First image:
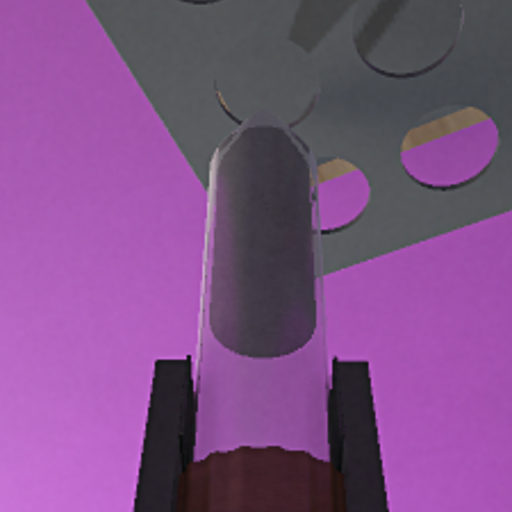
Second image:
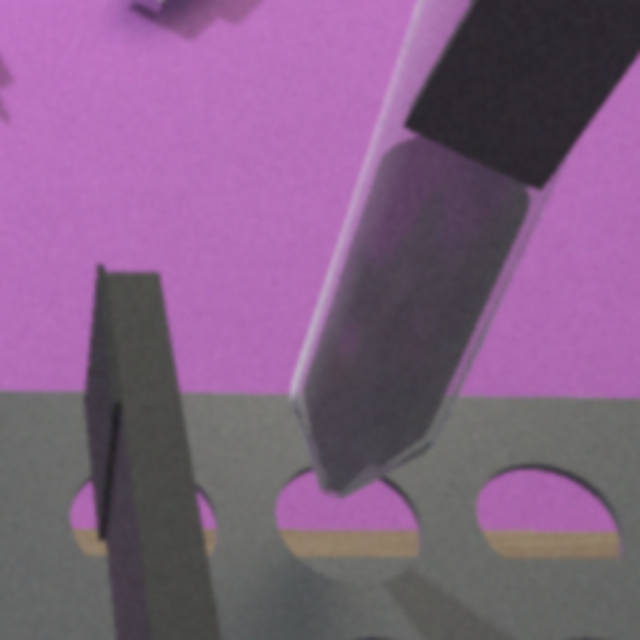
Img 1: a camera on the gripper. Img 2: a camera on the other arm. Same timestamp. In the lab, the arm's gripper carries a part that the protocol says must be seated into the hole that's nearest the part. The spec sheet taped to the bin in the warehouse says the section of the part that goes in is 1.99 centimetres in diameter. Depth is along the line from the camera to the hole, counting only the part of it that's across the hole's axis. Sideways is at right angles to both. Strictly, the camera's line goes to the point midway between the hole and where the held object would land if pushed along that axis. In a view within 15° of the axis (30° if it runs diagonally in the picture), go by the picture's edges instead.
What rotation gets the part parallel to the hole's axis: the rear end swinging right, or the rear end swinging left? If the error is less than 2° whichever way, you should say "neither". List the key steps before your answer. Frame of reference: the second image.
Tip at (335, 484)
50 mm back along its center line: (436, 227)
If it were straight, that would be at (436, 228)
The difference has a component of 0.4 px left
At about 9.06 px/mm, that's 0.4 / 9.06 = 0.0 mm
Its rear end leans asin(0.0 / 50) = 0° that way
=> neither
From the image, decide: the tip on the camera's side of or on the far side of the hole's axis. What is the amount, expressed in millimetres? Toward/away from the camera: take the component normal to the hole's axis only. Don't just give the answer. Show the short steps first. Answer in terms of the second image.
The second image: tip at (335, 484), hole at (349, 520)
The first image: tip at (264, 119), hole at (267, 86)
Let g be the gap along the axis, d the offset away from the second image's camera, and s the offset to the right in the second image
s ≈ -3.6 mm
In the second image it looks 4.0 mm out along the axis: 0.61 g + 0.79 d + 0.01 s = 4.0
In the first image it looks -0.6 mm across the axis (right is positive): -1.0 d + 0.03 s = -0.6
Solving: g = 6.0 mm, d = 0.5 mm
=> far side, 0.5 mm
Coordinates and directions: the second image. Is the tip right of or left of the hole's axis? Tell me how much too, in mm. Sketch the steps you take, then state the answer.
Tip at (335, 484), hole at (349, 520)
Gap along the axis ≈ 5.9 mm
Pushed straight in, it lands at (325, 508)
Its miss has a component of 26.4 px left
Scale that way ≈ 7.27 px/mm
Offset = 26.4 / 7.27 = 3.6 mm
=> left, 3.6 mm
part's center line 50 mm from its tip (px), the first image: (263, 294)
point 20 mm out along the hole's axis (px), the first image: (267, 145)
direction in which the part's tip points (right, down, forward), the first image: [-0.02, -0.79, 0.61]
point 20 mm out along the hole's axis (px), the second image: (385, 435)
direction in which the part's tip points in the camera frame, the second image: [-0.06, 0.62, 0.78]
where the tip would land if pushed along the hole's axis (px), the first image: (264, 103)
